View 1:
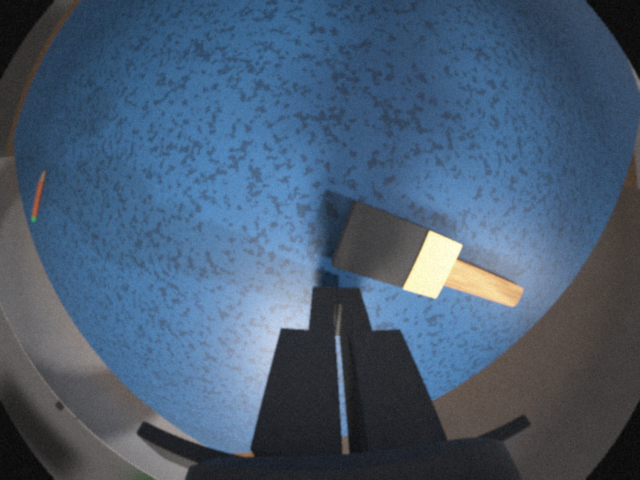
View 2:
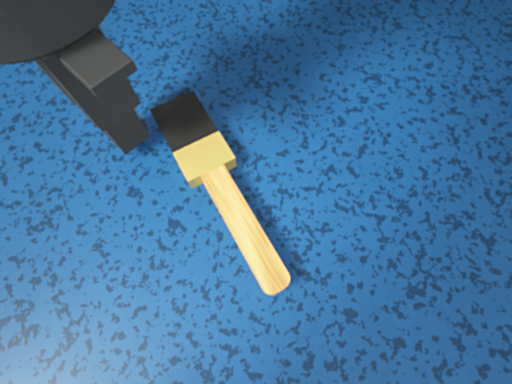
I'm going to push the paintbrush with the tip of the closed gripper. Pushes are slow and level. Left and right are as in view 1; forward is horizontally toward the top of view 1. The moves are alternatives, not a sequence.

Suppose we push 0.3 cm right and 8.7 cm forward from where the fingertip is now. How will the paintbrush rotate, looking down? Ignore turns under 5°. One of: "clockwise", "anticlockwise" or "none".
clockwise

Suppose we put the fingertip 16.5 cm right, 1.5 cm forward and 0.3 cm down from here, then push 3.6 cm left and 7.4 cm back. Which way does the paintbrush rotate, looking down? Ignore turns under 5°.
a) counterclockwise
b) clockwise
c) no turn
b

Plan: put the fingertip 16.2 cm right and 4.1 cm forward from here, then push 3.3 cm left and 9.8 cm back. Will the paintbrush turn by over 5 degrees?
Yes
